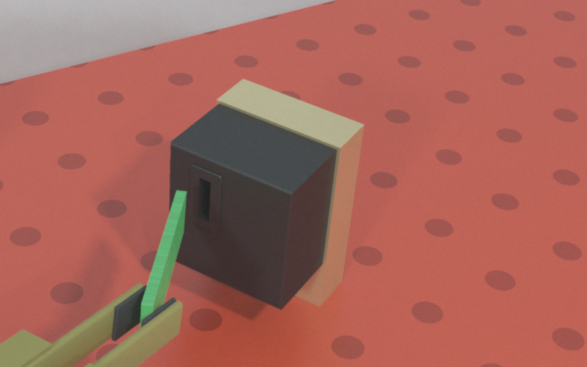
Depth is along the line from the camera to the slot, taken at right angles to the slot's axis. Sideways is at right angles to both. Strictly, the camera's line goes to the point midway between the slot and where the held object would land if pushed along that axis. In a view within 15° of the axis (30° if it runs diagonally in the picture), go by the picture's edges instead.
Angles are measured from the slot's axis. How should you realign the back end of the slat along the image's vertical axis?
Tilt it up
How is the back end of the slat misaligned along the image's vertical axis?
Tilted down
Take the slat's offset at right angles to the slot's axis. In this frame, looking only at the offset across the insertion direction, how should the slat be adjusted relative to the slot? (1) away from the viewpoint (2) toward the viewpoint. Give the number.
1
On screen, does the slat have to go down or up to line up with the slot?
Down
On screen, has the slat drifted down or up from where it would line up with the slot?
Up
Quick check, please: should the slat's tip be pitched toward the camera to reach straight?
Yes
